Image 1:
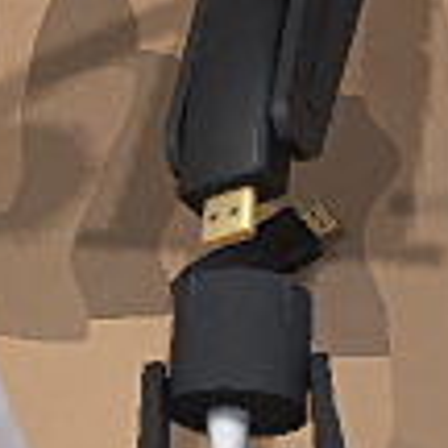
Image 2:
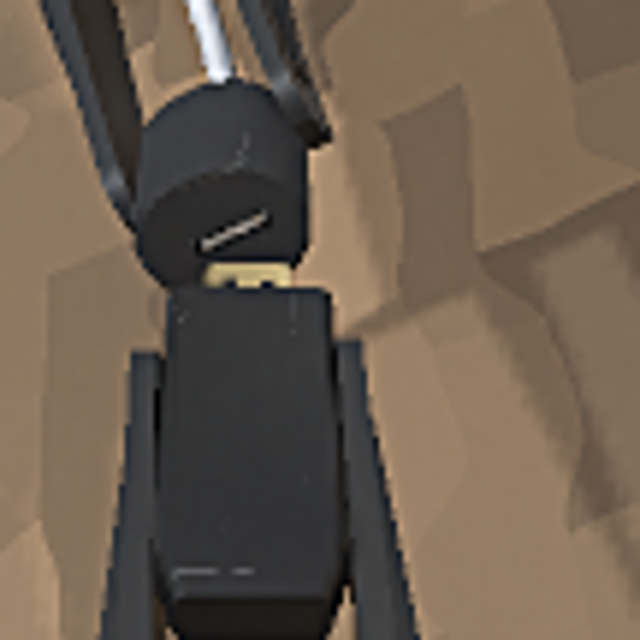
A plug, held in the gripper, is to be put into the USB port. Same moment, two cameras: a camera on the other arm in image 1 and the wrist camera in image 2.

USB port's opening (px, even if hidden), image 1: [237, 297]
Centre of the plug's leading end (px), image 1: [227, 240]
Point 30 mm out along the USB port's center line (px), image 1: [251, 112]
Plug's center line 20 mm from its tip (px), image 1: [238, 119]
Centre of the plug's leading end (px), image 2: [248, 273]
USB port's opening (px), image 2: [233, 236]
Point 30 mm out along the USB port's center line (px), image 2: [234, 432]
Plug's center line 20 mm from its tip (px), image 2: [249, 408]
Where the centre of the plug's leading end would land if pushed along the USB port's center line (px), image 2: [248, 224]
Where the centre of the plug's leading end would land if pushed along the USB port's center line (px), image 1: [222, 295]
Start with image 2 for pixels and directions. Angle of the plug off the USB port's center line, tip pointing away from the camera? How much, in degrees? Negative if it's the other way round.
-0.2
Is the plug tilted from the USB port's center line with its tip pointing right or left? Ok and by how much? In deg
0.3° right
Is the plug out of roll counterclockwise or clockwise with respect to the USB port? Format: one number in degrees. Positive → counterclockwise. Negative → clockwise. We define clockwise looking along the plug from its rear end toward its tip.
-29.9
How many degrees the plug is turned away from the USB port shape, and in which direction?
29.9° clockwise
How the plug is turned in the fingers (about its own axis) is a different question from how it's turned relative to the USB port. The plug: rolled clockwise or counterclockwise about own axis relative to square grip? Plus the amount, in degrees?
4.1° clockwise
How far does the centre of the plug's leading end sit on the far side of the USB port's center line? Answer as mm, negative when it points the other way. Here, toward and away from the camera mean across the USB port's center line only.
-1.3
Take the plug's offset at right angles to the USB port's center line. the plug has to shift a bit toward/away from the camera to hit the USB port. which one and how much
away, 1.3 mm
